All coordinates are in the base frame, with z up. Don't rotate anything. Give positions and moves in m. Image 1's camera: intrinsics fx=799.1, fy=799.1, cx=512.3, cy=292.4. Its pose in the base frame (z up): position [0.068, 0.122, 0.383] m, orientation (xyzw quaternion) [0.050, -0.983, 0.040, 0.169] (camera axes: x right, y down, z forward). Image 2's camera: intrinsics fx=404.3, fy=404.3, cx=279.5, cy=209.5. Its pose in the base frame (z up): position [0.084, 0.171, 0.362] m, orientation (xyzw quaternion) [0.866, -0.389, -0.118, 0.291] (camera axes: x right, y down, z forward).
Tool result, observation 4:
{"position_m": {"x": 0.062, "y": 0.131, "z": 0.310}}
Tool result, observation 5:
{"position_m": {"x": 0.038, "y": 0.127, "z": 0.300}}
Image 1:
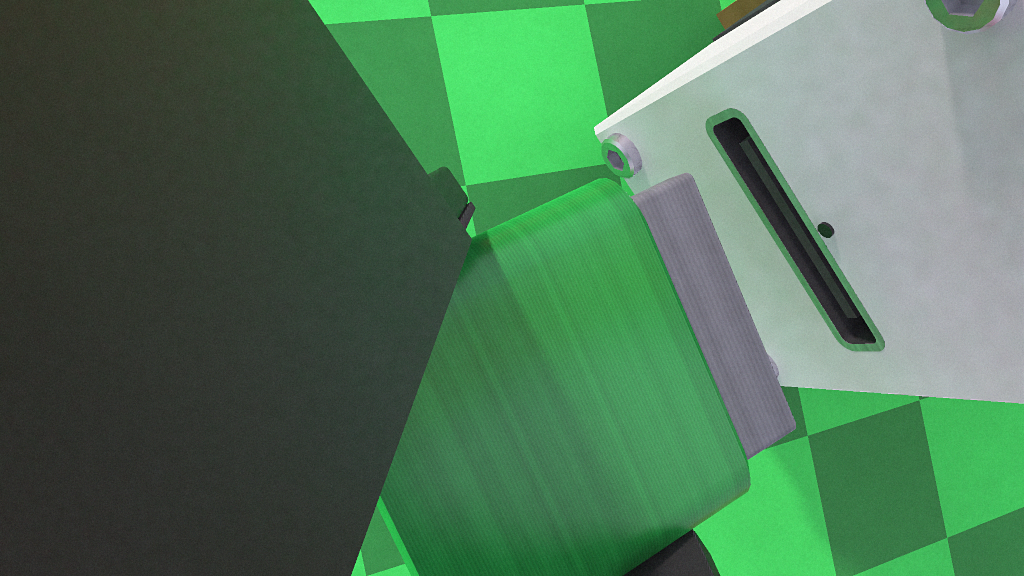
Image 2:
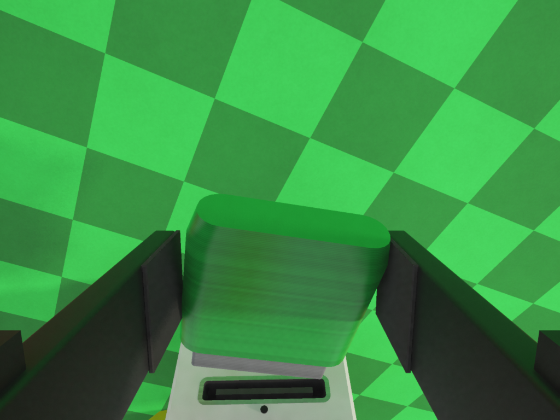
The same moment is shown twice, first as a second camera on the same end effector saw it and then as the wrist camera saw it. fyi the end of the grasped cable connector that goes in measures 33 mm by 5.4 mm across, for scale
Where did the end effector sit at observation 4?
{"x": 0.062, "y": 0.131, "z": 0.310}
